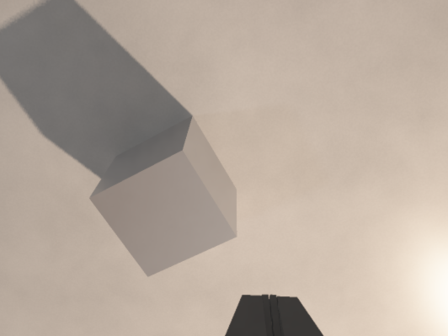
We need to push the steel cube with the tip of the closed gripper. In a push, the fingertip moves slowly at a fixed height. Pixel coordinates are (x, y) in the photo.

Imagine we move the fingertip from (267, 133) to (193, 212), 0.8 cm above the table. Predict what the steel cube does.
It slides, and turns clockwise by about 35° (seen from above).
